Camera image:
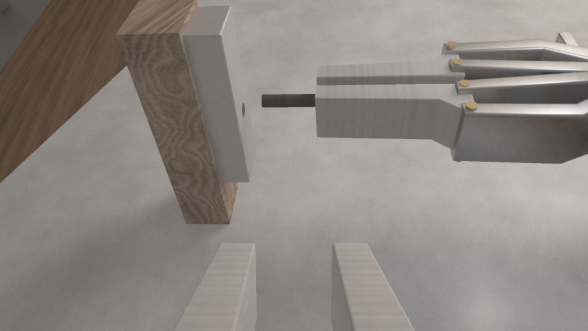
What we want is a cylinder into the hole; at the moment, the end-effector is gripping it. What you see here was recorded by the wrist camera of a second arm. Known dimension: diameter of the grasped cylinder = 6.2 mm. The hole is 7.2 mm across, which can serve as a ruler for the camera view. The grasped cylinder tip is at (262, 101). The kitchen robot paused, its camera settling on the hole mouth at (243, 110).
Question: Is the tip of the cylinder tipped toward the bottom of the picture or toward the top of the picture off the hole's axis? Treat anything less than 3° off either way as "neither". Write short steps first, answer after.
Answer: Tip at (262, 101)
20 mm back along its center line: (304, 100)
If it were straight, that would be at (304, 100)
The difference has a component of 0.0 px toward the top of the picture
At about 2.14 px/mm, that's 0.0 / 2.14 = 0.0 mm
Its back end leans asin(0.0 / 20) = 0° that way
=> neither
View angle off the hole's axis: 78°
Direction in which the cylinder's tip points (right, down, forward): [-1.00, 0.00, 0.10]
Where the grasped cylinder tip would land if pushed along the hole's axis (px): (243, 101)
